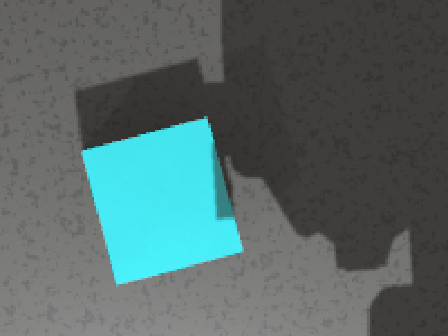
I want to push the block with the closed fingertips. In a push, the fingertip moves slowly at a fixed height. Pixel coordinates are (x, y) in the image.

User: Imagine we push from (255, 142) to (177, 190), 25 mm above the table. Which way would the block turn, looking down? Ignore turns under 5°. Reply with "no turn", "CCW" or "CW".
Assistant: no turn

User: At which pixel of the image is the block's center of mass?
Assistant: (160, 199)

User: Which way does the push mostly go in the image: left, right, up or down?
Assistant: left
